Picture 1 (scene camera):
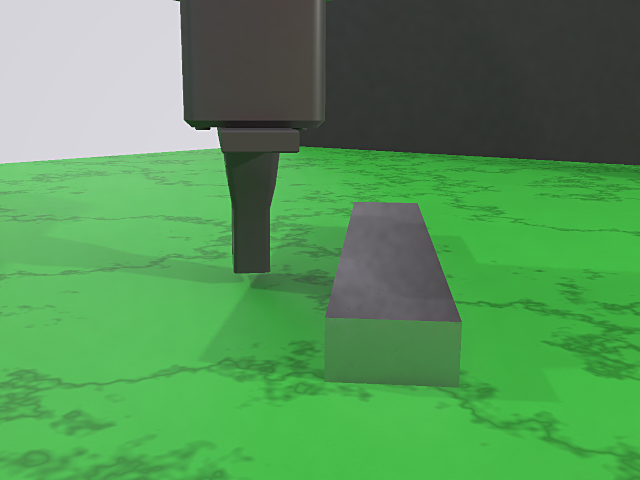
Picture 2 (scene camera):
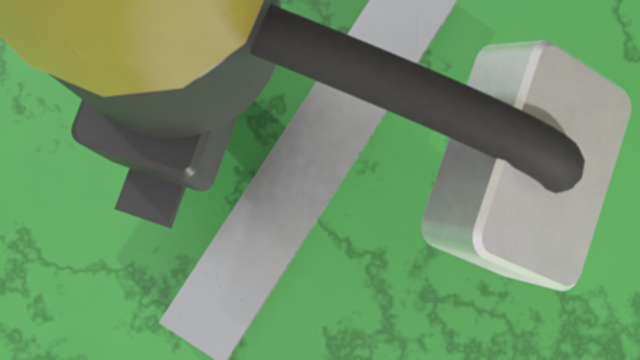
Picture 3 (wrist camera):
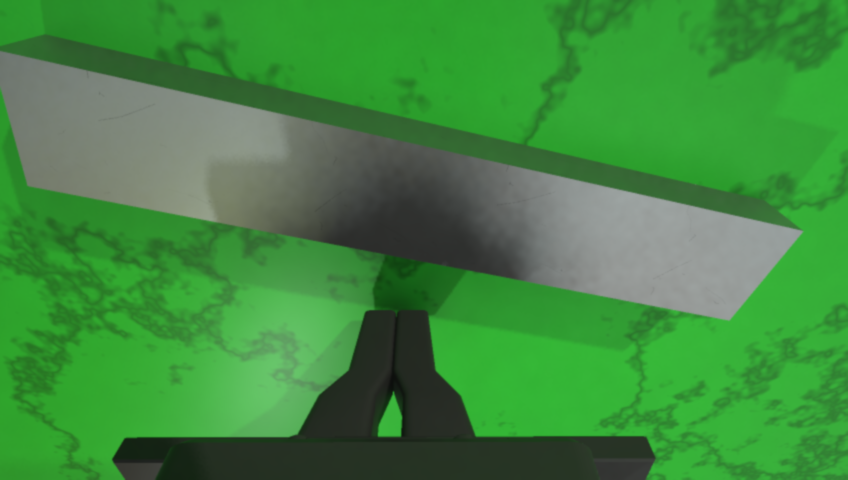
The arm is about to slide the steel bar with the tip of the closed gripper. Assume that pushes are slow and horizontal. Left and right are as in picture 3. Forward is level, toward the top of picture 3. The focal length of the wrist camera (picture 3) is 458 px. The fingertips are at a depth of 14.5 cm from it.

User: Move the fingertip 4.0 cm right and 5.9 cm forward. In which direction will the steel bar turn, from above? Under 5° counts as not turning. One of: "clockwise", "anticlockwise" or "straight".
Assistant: anticlockwise
